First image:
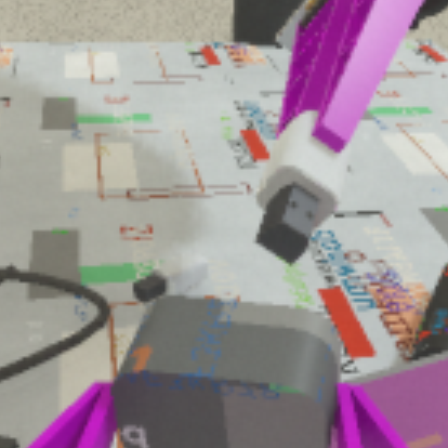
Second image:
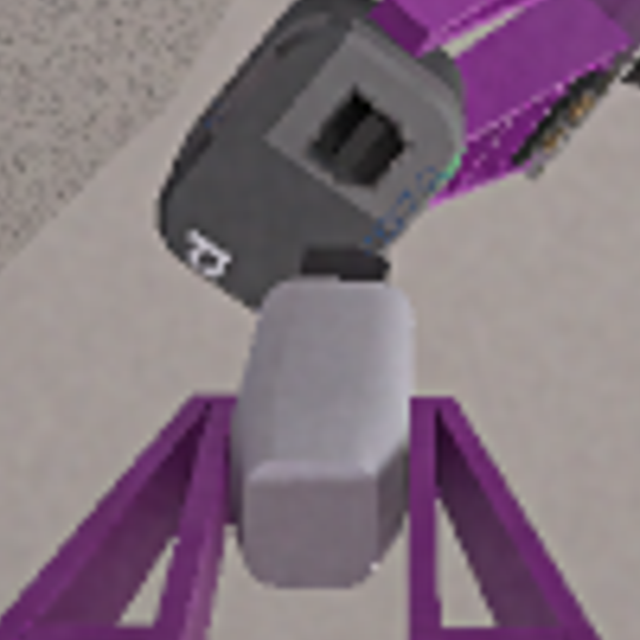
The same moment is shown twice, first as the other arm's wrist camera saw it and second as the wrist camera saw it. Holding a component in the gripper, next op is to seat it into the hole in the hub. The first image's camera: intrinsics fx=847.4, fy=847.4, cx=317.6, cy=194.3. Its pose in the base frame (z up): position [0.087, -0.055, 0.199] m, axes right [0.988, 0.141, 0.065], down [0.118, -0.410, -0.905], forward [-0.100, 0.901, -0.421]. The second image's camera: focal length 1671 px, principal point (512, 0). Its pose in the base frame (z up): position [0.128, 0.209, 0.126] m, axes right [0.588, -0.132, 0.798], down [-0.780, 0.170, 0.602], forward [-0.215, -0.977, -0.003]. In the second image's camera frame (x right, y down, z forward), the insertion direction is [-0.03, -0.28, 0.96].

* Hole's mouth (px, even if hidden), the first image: (284, 346)
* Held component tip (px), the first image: (284, 242)
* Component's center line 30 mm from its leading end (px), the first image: (311, 149)
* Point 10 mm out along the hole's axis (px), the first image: (296, 302)
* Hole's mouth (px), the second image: (359, 145)
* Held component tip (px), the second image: (346, 286)
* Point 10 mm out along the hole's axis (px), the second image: (353, 184)
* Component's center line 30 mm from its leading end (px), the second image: (318, 476)
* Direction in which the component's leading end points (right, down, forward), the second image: [-0.03, -0.28, 0.96]
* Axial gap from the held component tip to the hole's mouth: 21.1 mm
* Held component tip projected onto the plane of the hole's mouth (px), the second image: (361, 191)
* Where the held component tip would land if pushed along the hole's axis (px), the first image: (259, 329)
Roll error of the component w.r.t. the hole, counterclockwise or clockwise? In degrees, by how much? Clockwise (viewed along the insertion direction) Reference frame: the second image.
Counterclockwise, 36 deg
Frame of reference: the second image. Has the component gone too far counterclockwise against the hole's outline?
Yes
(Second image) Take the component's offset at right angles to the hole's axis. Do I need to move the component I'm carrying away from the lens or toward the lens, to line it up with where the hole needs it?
I need to move it toward the lens.
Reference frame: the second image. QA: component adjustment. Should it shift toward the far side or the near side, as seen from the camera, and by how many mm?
Near side, 4.9 mm
